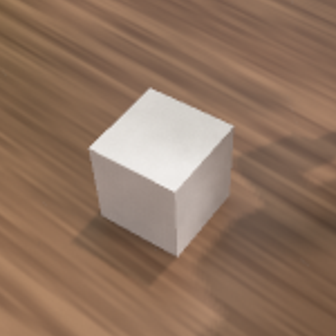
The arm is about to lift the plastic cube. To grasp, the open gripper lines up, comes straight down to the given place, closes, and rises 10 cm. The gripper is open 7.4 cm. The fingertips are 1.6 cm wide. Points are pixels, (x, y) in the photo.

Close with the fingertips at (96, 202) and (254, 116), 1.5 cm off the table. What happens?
It's held firmly, and lifts cleanly.
